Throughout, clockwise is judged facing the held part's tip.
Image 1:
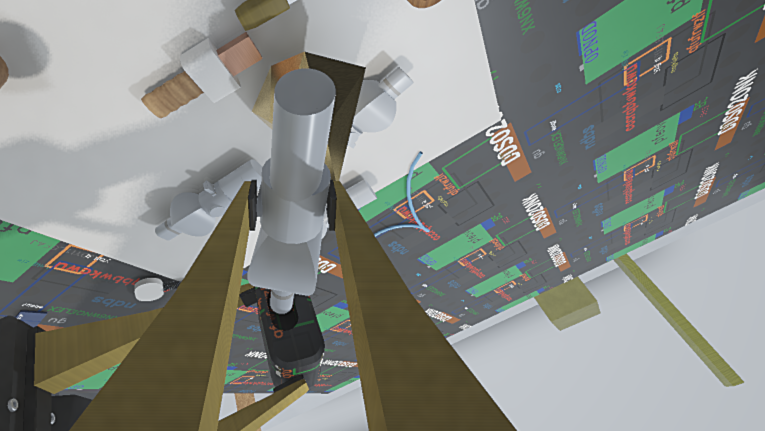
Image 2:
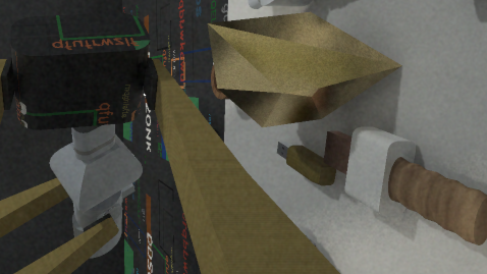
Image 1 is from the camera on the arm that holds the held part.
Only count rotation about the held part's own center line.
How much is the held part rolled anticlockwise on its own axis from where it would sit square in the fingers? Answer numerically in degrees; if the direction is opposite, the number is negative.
9
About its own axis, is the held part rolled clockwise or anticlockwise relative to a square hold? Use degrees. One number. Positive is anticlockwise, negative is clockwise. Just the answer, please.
9
